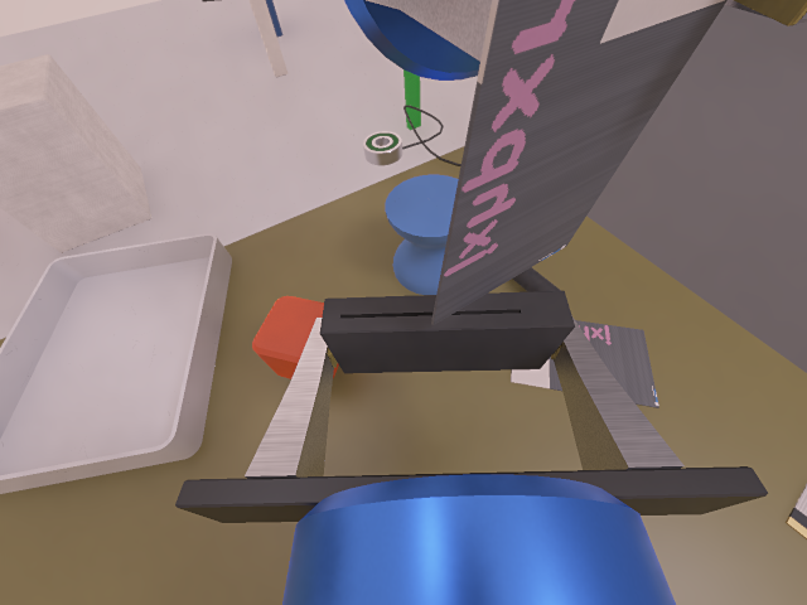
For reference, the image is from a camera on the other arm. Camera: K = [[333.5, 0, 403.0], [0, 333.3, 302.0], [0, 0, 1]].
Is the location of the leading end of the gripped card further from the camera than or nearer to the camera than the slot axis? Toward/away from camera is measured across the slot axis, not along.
Further

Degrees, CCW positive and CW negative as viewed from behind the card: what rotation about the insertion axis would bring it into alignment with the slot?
-33°

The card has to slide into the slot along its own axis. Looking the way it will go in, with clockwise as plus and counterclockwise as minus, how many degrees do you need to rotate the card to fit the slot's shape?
+33°

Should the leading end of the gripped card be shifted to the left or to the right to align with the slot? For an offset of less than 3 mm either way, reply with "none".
Left

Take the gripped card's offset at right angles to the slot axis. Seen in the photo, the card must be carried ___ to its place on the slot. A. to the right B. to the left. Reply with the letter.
B

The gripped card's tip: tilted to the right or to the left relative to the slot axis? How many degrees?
4° left

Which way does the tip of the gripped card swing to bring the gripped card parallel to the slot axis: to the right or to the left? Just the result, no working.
Right
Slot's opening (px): x=429, y=313
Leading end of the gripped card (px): x=504, y=282
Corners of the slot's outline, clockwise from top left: x=343, y=314, x=516, y=309, x=517, y=313, x=343, y=318
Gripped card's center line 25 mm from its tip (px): x=532, y=222
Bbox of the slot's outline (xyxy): [343, 309, 517, 318]
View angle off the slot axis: 29°
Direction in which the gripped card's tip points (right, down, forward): [-0.02, 0.52, 0.85]
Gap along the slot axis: 3.1 mm
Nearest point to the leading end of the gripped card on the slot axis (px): x=429, y=308
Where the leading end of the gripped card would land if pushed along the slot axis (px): x=502, y=287
